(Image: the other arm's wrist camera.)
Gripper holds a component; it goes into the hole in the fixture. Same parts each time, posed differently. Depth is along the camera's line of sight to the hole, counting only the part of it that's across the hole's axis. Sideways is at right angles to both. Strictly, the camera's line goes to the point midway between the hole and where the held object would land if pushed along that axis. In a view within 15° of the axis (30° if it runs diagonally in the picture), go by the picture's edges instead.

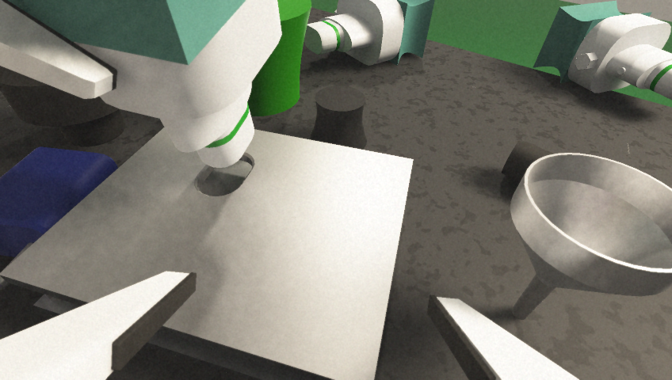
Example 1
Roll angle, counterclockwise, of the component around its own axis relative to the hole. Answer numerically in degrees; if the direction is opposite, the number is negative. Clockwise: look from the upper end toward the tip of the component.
-2
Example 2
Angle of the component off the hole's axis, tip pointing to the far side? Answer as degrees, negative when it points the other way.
+10
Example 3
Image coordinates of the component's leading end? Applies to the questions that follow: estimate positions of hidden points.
(228, 143)

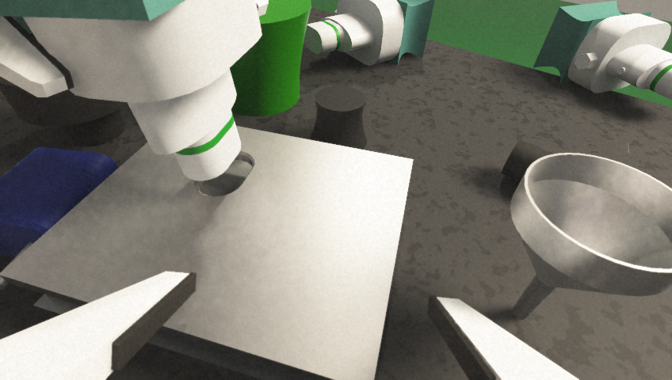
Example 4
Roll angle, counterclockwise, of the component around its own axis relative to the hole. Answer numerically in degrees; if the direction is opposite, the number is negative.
0
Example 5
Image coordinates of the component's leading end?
(213, 158)

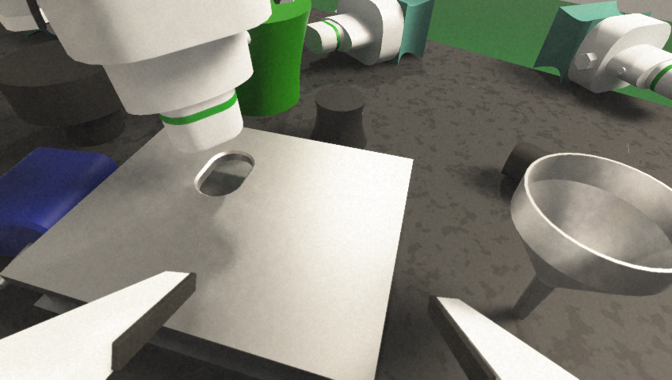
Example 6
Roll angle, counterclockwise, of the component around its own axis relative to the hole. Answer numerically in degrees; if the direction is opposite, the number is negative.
-38
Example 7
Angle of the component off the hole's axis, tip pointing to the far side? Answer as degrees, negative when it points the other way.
0
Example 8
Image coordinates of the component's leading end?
(209, 134)

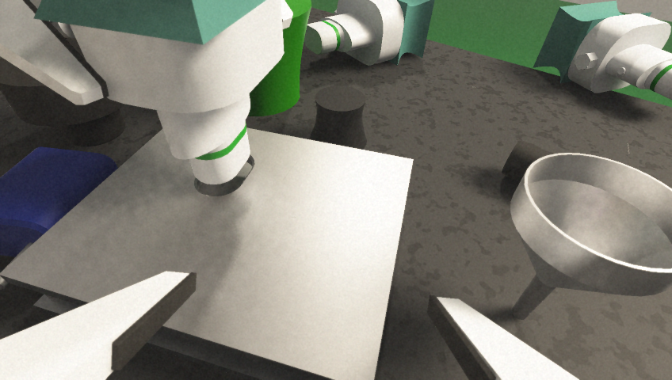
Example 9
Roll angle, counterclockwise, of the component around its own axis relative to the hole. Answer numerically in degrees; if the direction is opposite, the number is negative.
0
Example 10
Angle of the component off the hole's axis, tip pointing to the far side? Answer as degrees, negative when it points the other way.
0
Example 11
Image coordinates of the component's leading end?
(223, 163)

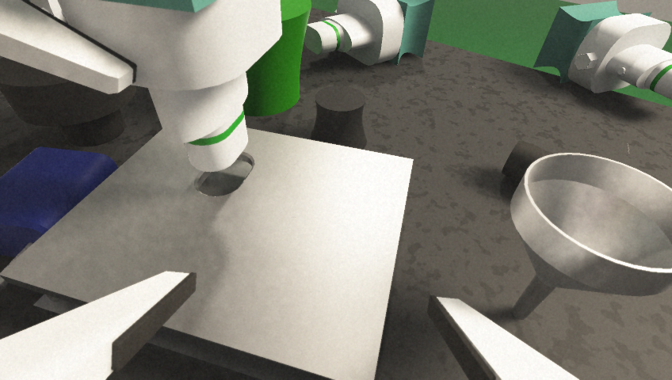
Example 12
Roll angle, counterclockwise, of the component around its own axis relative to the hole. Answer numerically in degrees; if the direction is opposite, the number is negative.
0
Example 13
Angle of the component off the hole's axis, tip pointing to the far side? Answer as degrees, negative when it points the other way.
0
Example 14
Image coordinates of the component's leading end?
(220, 150)

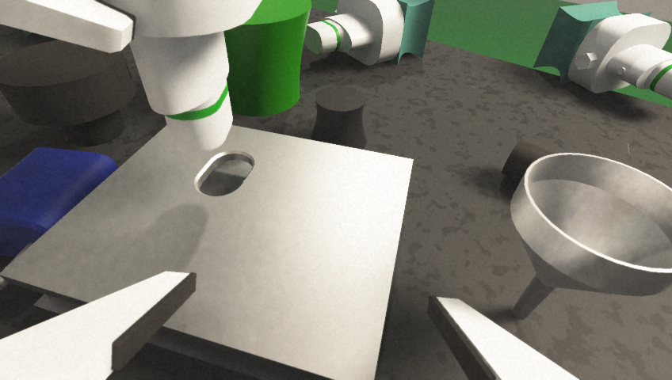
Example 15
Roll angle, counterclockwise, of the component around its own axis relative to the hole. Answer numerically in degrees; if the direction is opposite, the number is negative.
+15
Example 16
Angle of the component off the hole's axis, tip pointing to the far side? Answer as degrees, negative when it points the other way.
-2
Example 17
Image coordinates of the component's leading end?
(204, 131)

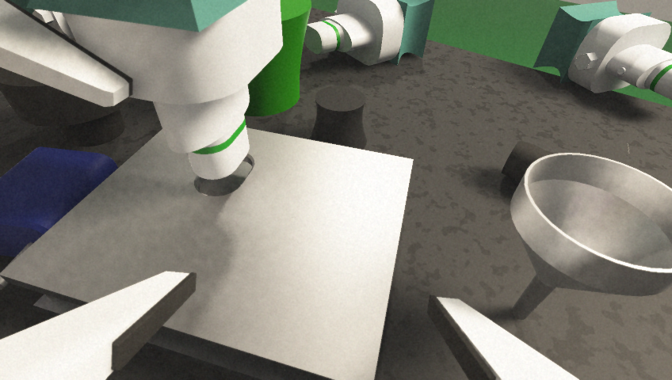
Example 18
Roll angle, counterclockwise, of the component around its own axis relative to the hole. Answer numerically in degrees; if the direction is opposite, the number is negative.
0
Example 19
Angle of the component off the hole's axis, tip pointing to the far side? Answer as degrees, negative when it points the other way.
0
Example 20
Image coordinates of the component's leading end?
(222, 158)

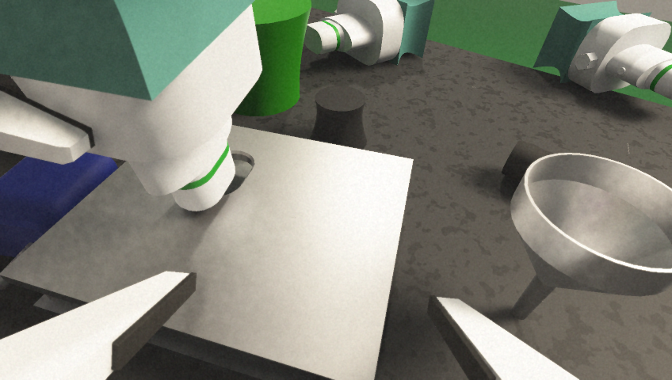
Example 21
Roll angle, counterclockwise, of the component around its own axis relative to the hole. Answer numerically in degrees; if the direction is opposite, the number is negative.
0
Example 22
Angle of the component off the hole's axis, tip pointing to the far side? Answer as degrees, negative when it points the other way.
+5
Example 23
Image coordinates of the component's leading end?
(206, 184)
